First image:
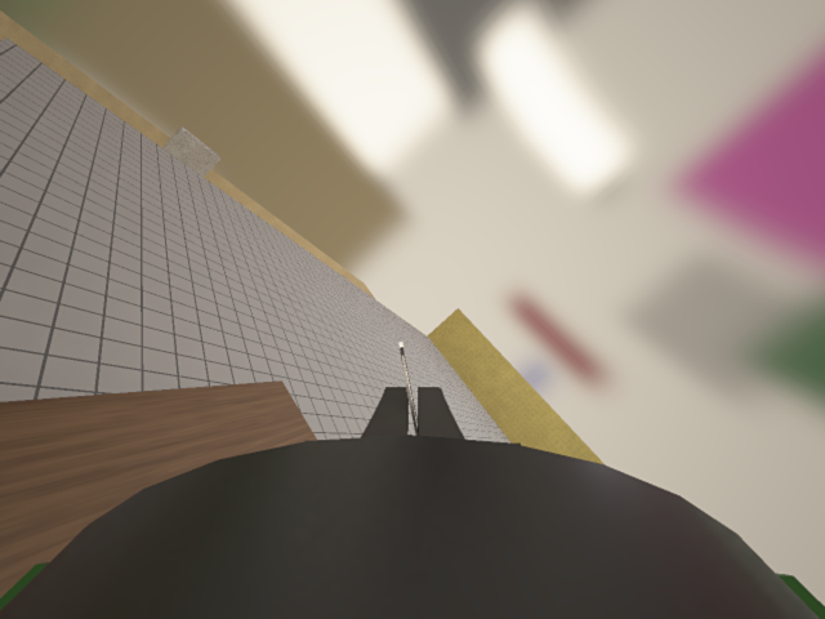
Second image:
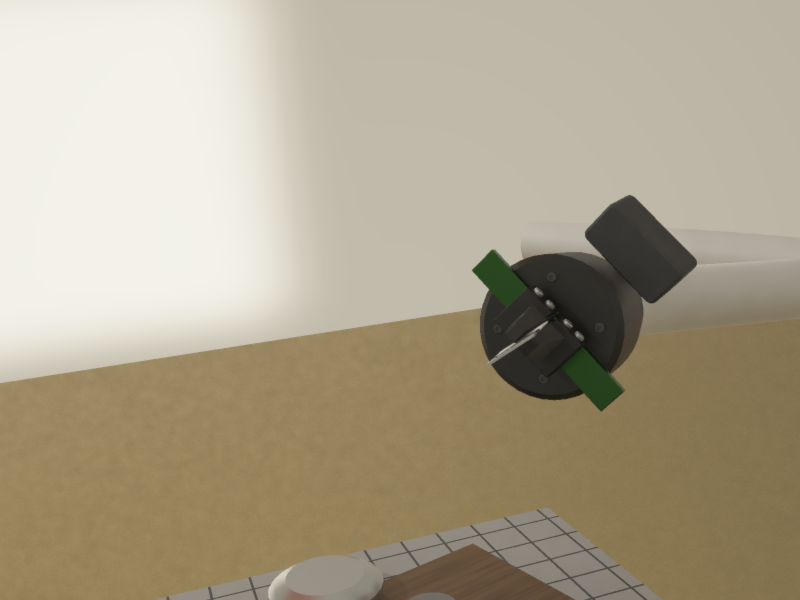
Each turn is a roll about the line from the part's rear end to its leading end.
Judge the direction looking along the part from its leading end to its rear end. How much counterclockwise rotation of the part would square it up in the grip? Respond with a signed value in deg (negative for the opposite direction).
10
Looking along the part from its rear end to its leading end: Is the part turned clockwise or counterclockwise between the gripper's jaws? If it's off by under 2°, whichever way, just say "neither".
counterclockwise
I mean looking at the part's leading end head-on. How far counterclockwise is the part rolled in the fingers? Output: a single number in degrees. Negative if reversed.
-10
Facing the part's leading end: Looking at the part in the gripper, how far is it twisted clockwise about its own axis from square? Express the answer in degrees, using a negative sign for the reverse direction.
10
